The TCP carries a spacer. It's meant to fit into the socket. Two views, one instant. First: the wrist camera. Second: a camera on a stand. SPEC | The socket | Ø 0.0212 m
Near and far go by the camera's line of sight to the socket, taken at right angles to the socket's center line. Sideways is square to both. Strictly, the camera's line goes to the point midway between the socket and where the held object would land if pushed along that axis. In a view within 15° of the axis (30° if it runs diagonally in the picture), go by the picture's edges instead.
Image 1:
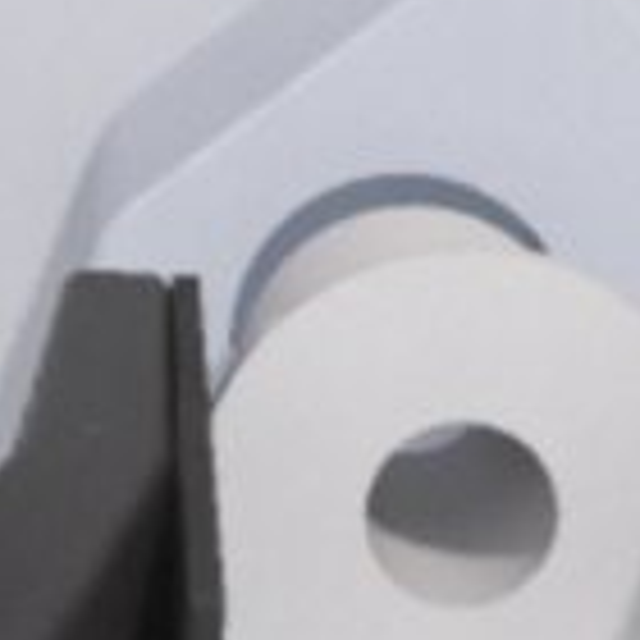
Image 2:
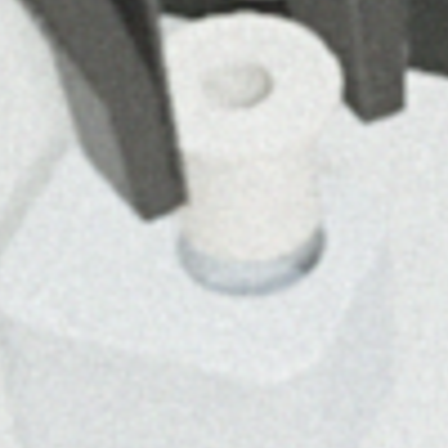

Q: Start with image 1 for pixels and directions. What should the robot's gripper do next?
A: It's lined up and straight, so guide it straight in.
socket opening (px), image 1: [401, 340]
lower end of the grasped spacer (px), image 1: [409, 373]
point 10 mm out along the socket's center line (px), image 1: [420, 392]
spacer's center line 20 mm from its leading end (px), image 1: [453, 492]
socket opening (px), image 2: [250, 243]
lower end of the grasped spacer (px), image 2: [249, 208]
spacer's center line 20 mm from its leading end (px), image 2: [239, 103]
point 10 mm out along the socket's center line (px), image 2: [246, 192]
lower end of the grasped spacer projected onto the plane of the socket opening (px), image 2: [253, 242]
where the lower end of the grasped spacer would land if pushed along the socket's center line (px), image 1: [396, 338]

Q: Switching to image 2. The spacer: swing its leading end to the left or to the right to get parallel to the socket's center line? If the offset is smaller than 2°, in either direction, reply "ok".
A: ok

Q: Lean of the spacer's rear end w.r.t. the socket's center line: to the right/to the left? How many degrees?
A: 0°

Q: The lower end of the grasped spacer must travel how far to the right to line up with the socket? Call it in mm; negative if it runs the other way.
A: -0.3
